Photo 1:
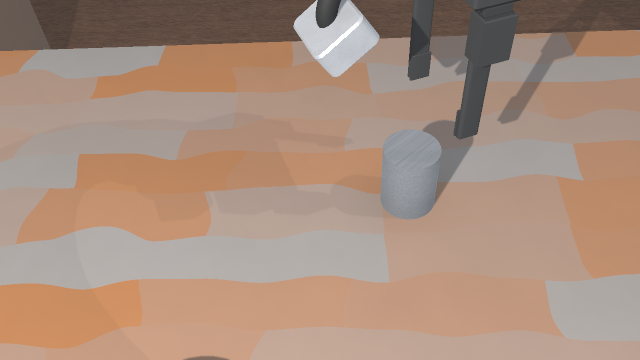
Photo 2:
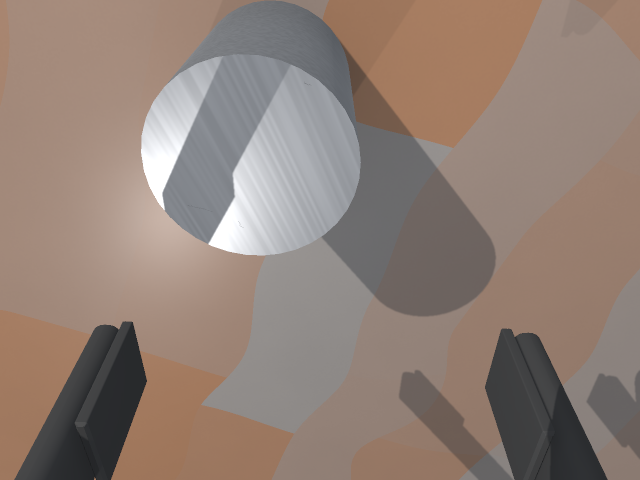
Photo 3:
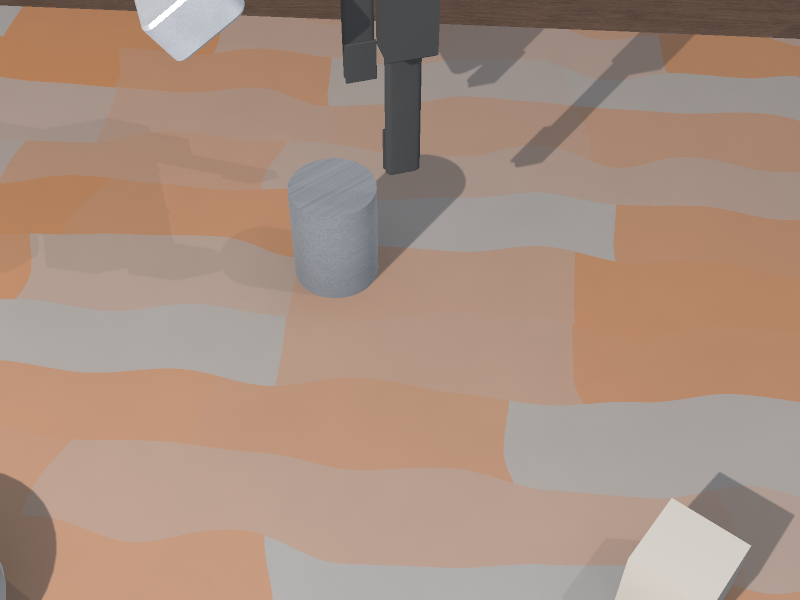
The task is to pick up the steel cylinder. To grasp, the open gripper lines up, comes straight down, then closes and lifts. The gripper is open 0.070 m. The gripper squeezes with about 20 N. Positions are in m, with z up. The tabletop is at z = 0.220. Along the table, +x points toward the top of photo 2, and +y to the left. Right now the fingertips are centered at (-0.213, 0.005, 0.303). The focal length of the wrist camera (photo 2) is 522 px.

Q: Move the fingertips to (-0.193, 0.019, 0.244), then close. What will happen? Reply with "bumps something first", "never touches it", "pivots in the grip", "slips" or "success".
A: success

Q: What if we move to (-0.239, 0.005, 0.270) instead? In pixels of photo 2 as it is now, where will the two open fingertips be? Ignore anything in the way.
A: (192, 332) and (444, 337)

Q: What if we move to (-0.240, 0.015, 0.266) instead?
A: (162, 326) and (406, 331)

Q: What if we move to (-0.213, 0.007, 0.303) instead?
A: (131, 351) and (482, 358)
